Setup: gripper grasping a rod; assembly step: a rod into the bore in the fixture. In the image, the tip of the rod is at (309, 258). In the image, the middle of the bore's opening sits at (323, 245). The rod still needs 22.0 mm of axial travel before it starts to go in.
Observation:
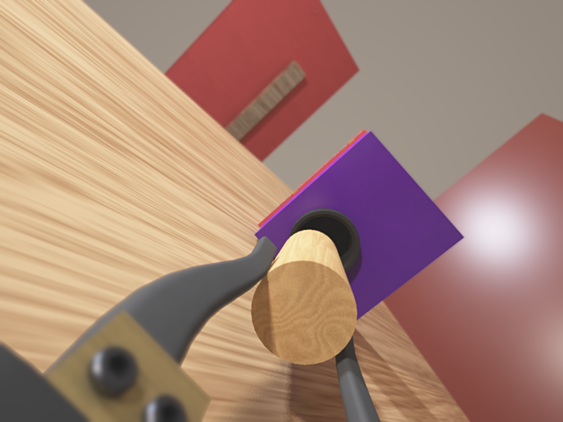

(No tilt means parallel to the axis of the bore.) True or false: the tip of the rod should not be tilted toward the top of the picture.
False
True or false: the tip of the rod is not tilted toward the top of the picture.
True
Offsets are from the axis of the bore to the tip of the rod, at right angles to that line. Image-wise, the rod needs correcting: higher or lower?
Higher
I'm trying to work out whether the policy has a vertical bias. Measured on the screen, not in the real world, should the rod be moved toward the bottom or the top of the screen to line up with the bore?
Top
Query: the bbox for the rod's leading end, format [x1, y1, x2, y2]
[281, 230, 338, 286]
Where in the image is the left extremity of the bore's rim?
(295, 244)
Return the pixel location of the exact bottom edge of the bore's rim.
(323, 272)
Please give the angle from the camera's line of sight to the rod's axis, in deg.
11 degrees
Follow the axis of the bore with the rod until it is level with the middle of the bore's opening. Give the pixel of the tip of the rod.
(310, 248)
